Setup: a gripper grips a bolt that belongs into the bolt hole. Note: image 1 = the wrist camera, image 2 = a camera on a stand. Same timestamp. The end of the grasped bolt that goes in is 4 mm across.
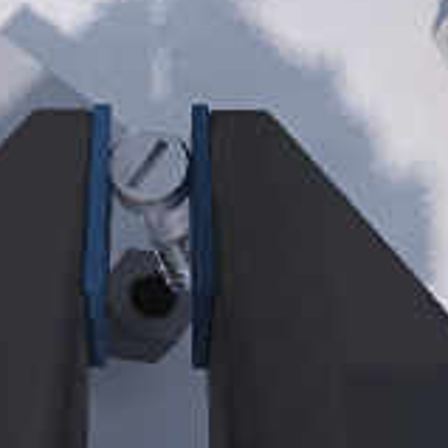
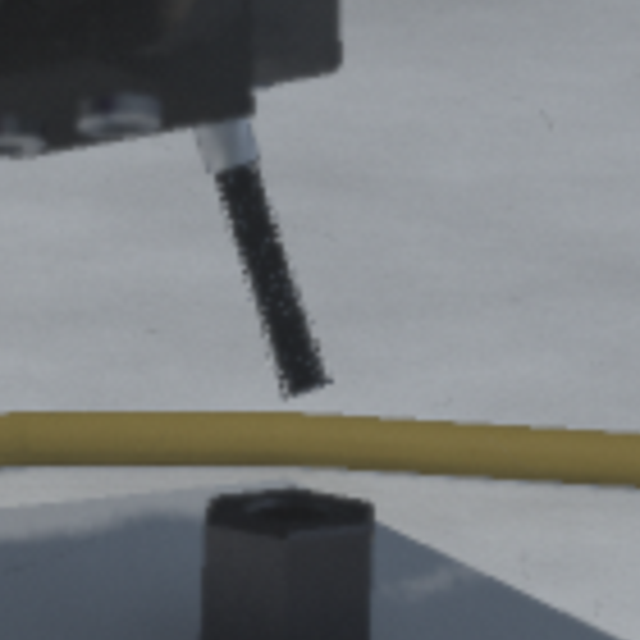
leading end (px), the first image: [182, 276]
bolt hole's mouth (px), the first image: [152, 295]
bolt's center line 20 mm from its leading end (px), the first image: [162, 209]
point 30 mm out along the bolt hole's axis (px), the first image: [235, 200]
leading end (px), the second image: [307, 391]
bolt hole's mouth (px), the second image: [290, 509]
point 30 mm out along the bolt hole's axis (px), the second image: [307, 80]
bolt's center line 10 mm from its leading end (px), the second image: [262, 253]
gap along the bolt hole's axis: 8.6 mm
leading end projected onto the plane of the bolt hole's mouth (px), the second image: [302, 512]
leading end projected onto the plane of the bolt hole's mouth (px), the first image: [161, 298]

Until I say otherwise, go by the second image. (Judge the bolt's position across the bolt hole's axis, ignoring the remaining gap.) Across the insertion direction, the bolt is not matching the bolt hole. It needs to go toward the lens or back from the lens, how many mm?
Back from the lens, 0.8 mm.

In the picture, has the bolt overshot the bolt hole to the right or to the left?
It has overshot to the right.

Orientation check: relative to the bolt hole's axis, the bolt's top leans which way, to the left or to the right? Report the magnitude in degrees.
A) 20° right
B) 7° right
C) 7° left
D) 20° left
D

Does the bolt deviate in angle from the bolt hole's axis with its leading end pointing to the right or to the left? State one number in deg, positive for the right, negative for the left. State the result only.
20

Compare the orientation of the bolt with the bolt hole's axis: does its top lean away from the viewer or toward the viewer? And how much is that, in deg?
10° away

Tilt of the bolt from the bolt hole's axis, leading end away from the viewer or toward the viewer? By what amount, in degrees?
10° toward

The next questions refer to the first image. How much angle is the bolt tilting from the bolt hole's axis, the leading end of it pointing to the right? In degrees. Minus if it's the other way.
23

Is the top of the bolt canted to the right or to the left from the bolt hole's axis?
left
